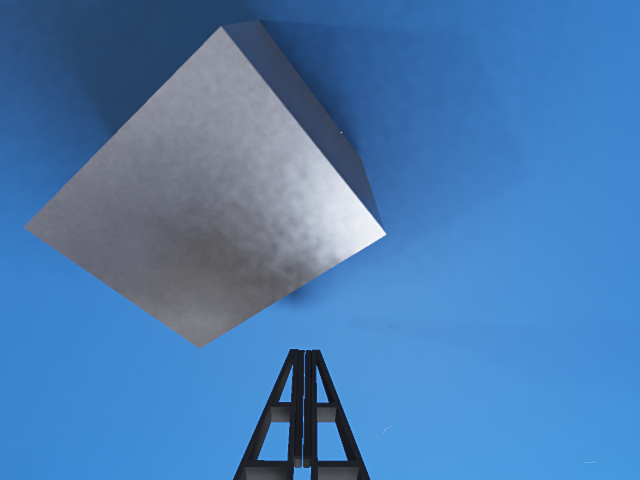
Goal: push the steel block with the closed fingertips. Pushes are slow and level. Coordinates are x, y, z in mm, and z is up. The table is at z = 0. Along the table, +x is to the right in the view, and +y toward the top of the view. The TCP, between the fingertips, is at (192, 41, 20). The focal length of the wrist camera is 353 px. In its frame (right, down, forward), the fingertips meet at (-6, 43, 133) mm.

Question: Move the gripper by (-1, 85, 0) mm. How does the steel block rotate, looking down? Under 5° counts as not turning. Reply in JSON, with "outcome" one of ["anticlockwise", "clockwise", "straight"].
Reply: {"outcome": "anticlockwise"}
